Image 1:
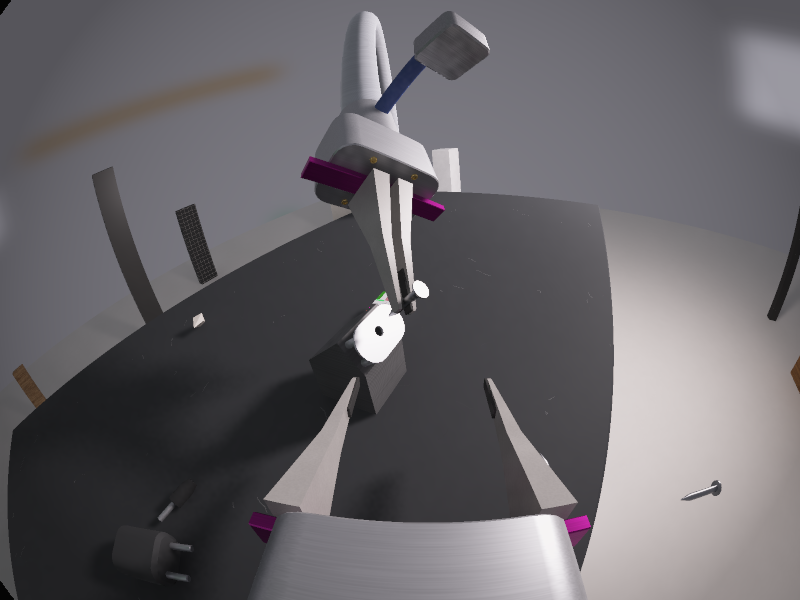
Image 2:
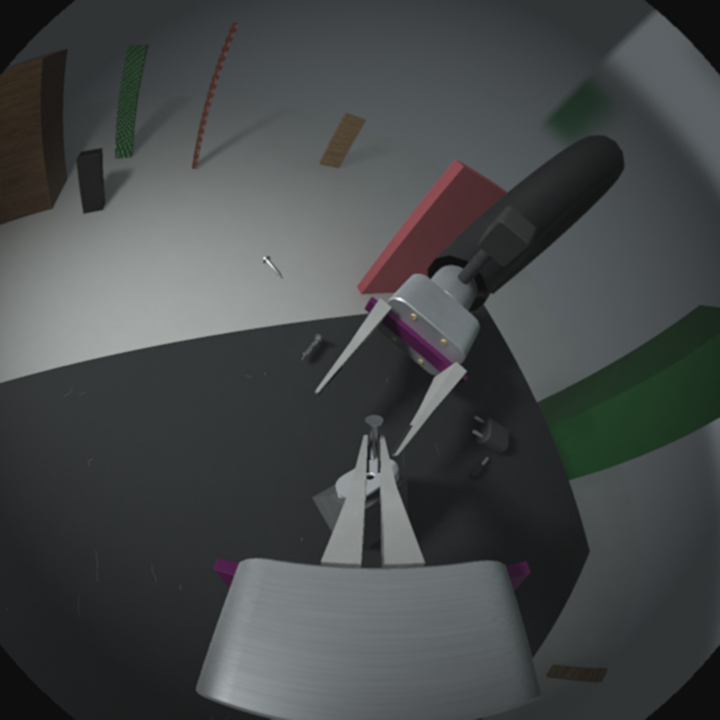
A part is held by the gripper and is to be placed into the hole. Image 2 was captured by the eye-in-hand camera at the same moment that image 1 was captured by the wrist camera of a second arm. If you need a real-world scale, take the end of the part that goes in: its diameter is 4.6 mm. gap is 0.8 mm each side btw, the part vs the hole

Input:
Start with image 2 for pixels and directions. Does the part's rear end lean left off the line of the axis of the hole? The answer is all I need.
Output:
no

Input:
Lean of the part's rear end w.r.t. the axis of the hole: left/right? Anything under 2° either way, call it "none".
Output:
right

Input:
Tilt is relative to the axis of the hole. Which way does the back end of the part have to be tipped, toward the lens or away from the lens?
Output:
Away from the lens

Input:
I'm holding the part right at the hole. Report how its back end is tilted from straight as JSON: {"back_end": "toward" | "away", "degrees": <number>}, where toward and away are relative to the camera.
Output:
{"back_end": "toward", "degrees": 5}

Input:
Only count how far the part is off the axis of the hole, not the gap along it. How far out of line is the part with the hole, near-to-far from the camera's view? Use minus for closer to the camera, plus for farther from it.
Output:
-4 mm

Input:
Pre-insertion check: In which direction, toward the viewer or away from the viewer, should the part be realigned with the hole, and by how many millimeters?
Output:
Away from the viewer, 4 mm
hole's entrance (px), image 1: (379, 331)
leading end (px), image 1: (388, 316)
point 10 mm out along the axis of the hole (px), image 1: (389, 325)
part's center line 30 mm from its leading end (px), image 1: (419, 290)
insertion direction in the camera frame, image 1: [-0.65, 0.40, 0.64]
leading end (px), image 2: (373, 462)
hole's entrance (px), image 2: (370, 476)
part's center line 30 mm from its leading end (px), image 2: (374, 421)
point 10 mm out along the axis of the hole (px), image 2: (368, 464)
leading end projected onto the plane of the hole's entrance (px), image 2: (375, 479)
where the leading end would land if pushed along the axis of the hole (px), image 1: (374, 324)

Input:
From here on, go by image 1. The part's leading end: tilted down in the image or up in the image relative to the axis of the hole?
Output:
down
